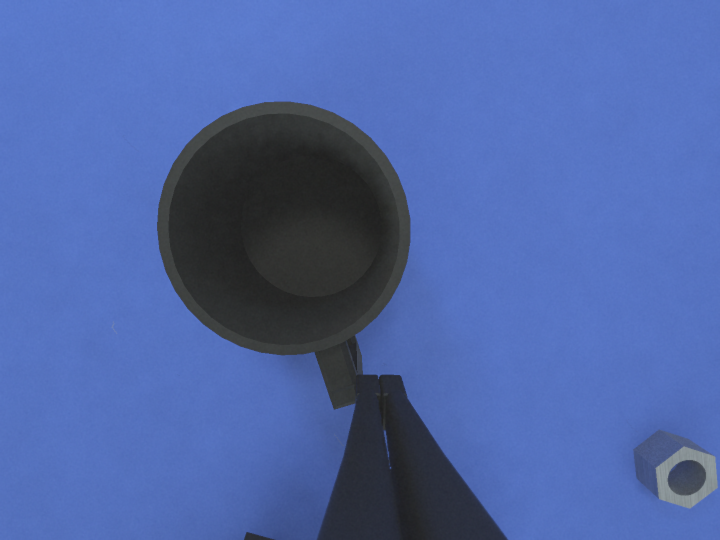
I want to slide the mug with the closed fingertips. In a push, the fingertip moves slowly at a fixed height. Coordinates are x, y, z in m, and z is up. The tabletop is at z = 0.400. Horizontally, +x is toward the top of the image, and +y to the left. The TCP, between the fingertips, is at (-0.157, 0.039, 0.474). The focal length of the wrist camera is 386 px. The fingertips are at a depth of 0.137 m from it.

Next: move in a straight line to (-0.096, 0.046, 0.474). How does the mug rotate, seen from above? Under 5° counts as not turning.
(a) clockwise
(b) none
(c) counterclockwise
c

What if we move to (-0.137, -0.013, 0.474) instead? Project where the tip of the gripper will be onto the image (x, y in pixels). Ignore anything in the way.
(528, 335)

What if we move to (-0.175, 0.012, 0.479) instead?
(457, 443)

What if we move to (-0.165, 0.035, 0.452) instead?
(384, 385)

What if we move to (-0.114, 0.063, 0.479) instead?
(307, 272)

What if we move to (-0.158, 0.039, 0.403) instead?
(369, 332)

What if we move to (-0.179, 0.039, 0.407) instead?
(370, 373)

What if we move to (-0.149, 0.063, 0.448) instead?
(318, 344)

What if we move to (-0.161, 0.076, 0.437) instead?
(291, 361)
